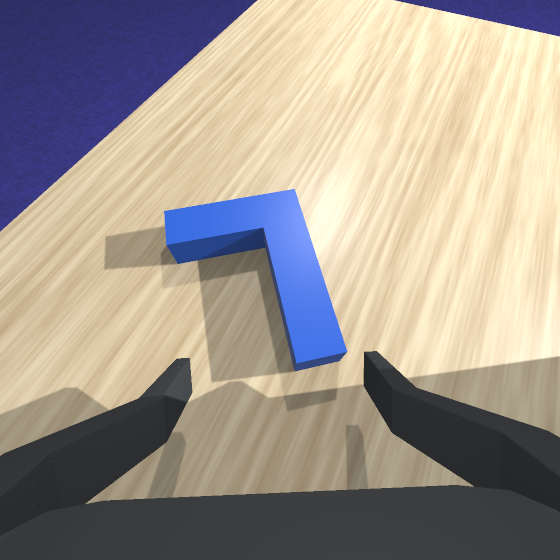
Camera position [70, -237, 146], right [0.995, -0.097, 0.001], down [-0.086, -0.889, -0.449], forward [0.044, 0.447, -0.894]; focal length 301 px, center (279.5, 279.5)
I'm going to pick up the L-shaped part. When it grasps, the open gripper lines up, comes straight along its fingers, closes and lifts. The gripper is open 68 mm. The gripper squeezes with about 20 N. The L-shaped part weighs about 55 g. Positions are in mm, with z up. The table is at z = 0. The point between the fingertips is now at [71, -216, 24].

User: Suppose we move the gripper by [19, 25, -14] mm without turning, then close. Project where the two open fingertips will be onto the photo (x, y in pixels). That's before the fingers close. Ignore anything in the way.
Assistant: [240, 321] and [383, 316]

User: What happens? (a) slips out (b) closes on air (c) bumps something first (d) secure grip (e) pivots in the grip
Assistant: d
